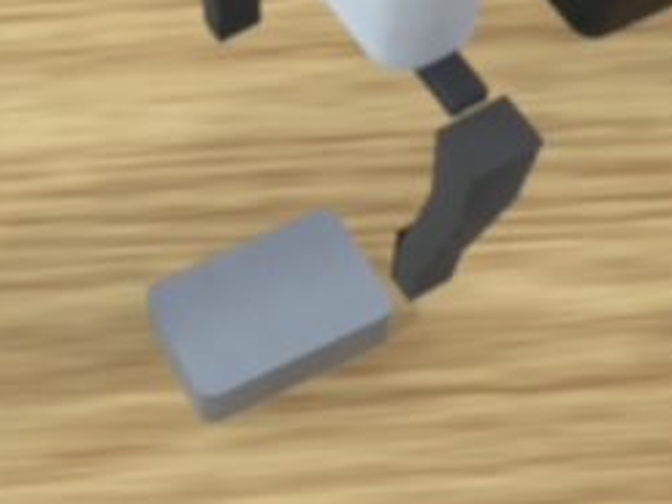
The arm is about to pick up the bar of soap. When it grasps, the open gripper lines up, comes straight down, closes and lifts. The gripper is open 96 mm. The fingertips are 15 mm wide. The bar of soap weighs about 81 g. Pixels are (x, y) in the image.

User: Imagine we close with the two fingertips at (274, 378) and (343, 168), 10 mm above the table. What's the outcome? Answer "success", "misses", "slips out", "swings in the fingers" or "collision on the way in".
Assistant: collision on the way in
